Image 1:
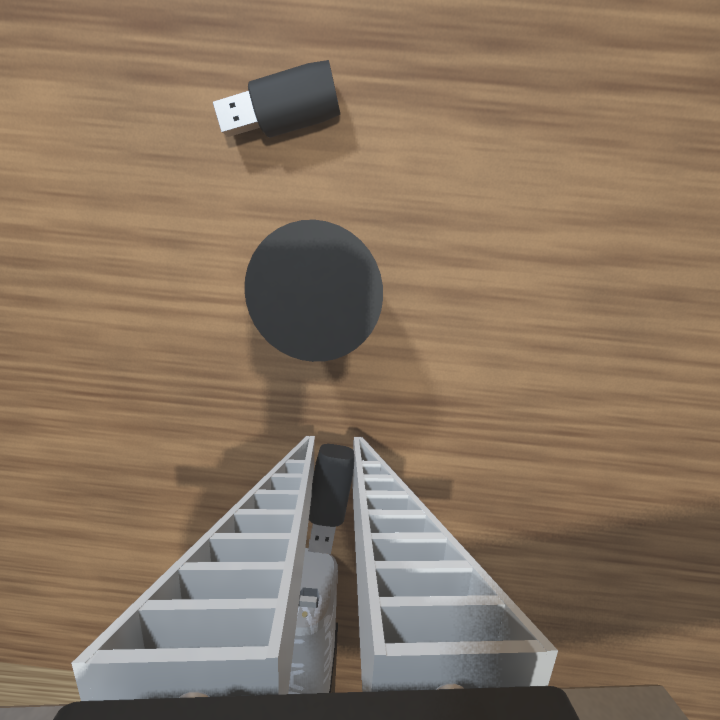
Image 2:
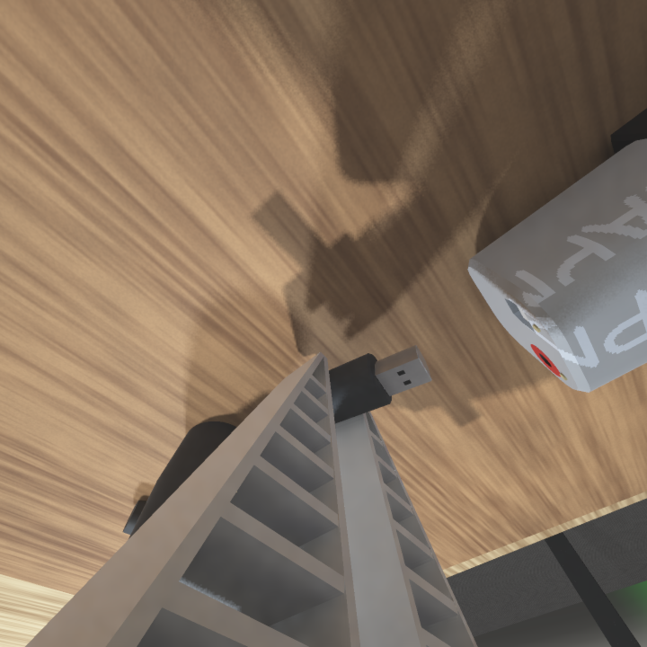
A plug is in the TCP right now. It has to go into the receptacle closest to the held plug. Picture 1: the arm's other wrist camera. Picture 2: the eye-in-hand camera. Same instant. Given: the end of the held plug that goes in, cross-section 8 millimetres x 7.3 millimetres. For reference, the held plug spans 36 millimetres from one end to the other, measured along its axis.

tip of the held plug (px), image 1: (319, 546)
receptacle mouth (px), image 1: (308, 597)
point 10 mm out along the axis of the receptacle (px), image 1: (308, 576)
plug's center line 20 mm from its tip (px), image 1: (329, 495)
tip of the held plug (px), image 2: (423, 360)
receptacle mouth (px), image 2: (518, 313)
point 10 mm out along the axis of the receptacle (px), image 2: (480, 337)
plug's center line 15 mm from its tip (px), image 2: (371, 381)
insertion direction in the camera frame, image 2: [0.76, -0.59, -0.28]
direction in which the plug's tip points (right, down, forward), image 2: [0.84, -0.42, -0.35]
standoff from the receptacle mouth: 24.5 mm
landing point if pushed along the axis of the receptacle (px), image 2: (512, 302)
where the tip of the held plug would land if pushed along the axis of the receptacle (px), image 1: (318, 598)

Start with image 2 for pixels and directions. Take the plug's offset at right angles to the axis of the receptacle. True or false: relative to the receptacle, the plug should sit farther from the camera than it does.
True

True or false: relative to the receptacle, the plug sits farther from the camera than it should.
False

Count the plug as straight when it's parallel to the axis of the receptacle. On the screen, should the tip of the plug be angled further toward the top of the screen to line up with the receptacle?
Yes

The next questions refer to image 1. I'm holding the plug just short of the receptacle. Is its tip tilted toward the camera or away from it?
Toward the camera.

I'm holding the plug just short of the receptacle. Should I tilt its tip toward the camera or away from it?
Away from the camera.
